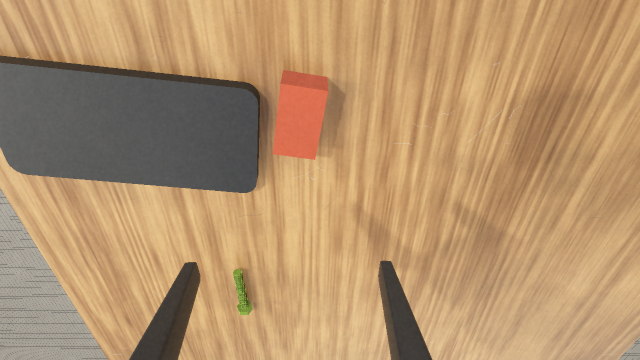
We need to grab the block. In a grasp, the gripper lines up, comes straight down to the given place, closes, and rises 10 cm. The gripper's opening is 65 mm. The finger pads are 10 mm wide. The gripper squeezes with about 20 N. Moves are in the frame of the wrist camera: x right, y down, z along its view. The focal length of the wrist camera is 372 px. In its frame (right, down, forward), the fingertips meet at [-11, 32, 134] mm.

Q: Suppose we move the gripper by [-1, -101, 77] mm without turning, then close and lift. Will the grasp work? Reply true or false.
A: false
